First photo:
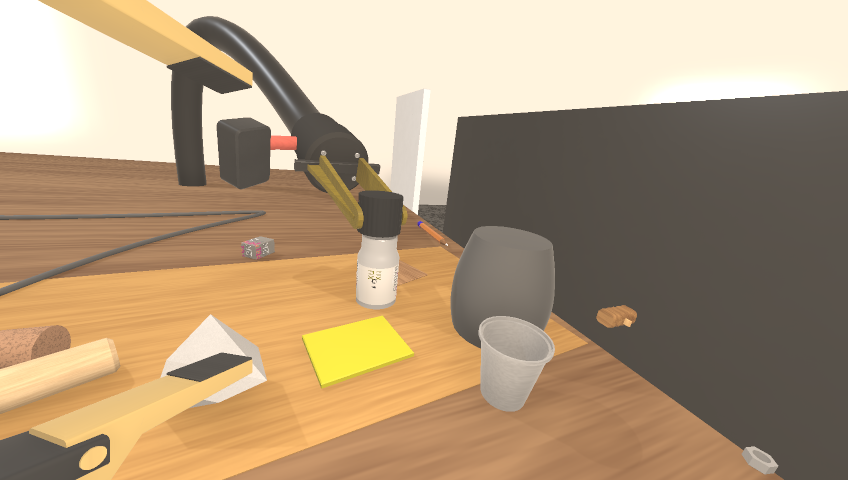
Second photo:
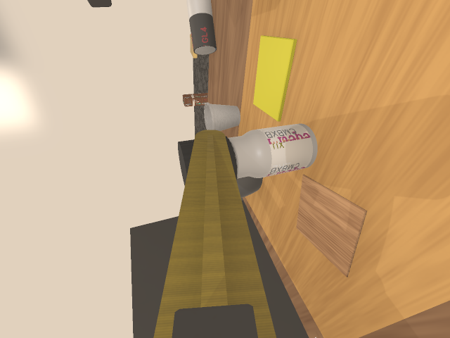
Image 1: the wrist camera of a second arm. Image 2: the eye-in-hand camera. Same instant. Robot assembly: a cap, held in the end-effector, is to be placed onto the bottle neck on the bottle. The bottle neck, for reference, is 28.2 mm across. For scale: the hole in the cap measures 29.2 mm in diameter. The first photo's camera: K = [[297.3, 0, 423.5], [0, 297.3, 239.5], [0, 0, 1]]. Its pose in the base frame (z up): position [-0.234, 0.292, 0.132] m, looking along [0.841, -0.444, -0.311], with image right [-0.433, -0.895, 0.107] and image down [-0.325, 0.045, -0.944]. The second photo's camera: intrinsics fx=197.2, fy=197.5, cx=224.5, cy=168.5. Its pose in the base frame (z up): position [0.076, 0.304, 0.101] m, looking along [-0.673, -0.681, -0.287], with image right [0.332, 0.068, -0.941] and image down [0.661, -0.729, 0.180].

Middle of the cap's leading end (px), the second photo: [227, 161]
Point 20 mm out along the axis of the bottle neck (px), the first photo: [381, 210]
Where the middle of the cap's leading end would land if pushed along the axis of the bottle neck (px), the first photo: [378, 233]
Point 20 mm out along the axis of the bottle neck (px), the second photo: [201, 164]
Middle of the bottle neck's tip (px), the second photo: [229, 158]
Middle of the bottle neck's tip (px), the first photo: [380, 234]
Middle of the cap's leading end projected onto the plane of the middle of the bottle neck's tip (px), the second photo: [230, 160]
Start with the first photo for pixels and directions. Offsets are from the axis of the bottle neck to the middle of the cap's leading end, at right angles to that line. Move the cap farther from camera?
No
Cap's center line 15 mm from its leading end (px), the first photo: [380, 212]
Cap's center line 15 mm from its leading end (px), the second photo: [205, 165]
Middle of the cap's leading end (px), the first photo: [379, 230]
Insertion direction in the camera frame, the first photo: [-0.11, 0.94, 0.31]
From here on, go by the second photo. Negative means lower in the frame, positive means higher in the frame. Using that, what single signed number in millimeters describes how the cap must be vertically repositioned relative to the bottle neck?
+1 mm
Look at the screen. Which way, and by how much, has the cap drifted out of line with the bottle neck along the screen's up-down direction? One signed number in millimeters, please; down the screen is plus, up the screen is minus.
+1 mm
